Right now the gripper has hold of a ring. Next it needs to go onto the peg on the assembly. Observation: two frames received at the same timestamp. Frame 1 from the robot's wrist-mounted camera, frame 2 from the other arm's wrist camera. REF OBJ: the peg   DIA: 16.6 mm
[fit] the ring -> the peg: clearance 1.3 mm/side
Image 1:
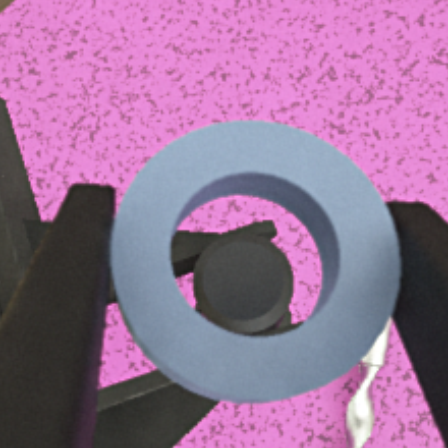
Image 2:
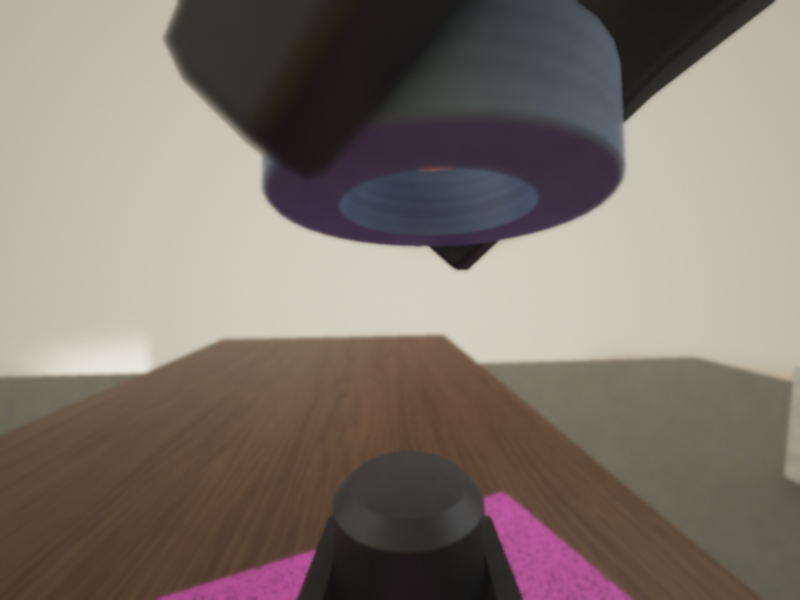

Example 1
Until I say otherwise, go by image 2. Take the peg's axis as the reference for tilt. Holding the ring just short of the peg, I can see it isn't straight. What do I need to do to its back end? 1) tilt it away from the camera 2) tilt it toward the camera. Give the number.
2

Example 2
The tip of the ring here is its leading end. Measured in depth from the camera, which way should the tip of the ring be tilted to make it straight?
Away from the camera

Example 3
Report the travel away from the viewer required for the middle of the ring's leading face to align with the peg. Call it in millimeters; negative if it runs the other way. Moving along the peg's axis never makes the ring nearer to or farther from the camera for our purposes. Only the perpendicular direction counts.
+1.1

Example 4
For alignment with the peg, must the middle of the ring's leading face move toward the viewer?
no
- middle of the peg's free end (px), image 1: (242, 280)
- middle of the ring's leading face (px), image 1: (243, 269)
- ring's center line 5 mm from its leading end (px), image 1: (250, 259)
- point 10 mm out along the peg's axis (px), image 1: (243, 269)
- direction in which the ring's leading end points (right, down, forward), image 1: [0.00, 0.29, 0.96]
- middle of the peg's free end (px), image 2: (408, 479)
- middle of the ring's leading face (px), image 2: (436, 210)
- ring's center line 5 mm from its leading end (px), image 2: (436, 161)
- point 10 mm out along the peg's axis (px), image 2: (407, 391)
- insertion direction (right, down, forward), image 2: [0.01, 1.00, 0.09]
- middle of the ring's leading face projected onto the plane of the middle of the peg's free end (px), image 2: (438, 485)
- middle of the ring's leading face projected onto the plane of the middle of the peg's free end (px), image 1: (242, 301)

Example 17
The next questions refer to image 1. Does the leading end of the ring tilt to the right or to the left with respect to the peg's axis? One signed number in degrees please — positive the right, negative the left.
-8

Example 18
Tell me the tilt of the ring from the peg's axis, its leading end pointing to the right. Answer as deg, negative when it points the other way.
-8
